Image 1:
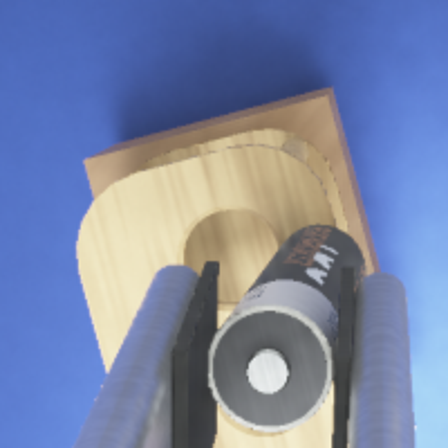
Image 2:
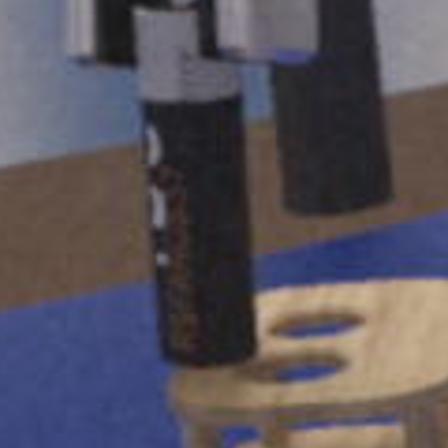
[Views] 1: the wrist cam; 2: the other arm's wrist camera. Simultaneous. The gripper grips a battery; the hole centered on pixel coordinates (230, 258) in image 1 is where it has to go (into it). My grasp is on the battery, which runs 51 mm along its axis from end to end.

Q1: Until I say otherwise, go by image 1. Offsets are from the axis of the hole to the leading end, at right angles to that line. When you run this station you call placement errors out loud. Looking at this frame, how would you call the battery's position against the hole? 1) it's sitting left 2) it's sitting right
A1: 2
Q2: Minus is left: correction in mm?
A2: -14 mm
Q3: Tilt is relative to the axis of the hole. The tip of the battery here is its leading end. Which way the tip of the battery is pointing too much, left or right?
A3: It points too much to the right.
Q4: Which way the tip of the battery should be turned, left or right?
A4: It should be turned to the left.
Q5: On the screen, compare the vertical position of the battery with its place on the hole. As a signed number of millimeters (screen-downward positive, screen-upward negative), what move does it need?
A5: -2 mm
